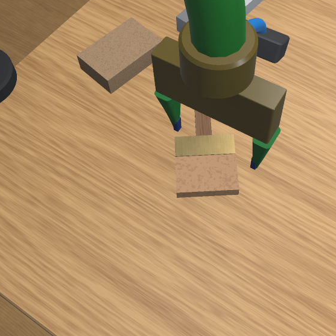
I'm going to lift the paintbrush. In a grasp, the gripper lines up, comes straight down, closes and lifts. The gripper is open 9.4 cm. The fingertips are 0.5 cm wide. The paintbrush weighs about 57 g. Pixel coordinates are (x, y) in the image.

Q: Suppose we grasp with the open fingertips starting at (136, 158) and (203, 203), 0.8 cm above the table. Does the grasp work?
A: No.
